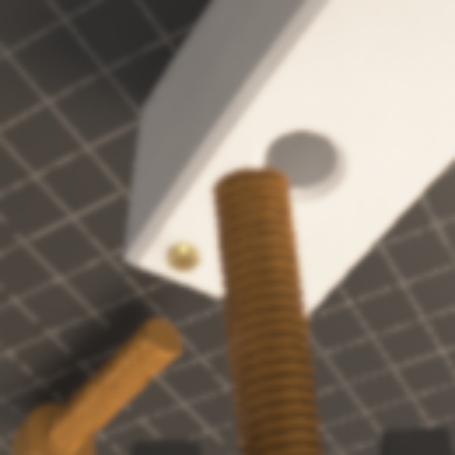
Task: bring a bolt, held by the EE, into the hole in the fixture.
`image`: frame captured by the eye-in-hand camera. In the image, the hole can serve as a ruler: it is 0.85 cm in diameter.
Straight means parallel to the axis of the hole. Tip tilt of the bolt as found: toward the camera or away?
As found, the tip is tilted 21° toward the camera.
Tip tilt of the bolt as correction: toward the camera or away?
As correction, the tip should be tilted 21° away from the camera.
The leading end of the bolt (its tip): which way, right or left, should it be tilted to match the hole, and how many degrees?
Right, 4°
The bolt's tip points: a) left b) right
a
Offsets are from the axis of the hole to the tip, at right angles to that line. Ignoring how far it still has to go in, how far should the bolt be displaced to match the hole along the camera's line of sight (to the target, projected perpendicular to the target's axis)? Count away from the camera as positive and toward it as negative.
+5.7 mm
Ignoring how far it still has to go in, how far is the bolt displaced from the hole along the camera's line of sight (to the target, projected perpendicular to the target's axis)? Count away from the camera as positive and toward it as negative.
-5.7 mm
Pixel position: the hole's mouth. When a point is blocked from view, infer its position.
(300, 166)
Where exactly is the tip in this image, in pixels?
(250, 184)
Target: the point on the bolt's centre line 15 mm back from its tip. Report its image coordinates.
(266, 321)
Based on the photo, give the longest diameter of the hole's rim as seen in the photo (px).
76
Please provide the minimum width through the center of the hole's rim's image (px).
59
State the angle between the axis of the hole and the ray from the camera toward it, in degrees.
38
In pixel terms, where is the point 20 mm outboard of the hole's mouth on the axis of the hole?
(310, 291)
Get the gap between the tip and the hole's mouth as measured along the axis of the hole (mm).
10.1
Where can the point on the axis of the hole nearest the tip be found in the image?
(305, 224)
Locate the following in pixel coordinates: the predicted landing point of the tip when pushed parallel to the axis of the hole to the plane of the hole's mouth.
(249, 127)
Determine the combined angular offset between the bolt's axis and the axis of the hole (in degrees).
21
